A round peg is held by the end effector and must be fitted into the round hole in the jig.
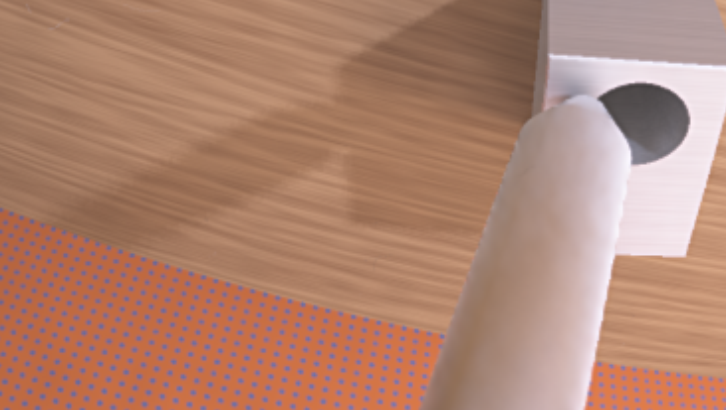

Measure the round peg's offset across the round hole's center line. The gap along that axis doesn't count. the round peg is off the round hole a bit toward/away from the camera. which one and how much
toward, 7 mm

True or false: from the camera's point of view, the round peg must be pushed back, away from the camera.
True

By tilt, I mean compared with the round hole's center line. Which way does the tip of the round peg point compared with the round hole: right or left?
Right

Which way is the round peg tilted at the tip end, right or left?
Right

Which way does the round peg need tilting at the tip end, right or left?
Left

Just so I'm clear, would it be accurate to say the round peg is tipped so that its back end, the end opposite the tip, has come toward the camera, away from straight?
Yes

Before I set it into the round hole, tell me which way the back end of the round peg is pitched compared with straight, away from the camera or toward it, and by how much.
Toward the camera by 2.5°

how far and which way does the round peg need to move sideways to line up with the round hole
11 mm right
